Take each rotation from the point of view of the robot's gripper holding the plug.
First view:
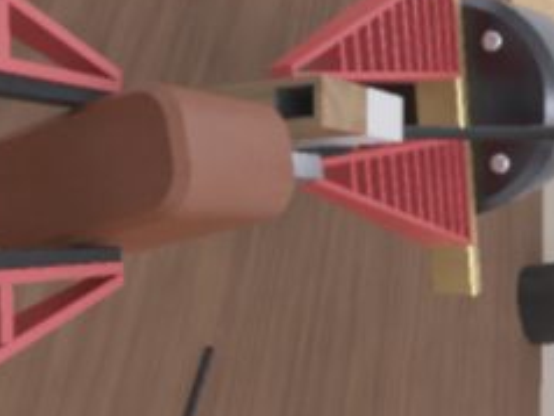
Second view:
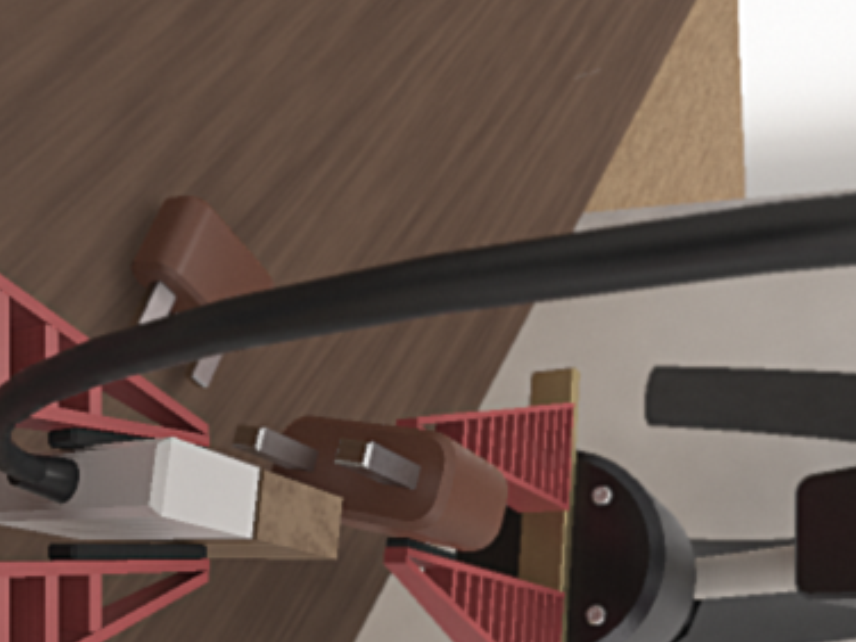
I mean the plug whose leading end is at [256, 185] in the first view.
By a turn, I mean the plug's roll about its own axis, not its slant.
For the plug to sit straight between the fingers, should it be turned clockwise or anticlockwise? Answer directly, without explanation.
clockwise

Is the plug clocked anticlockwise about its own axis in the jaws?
yes
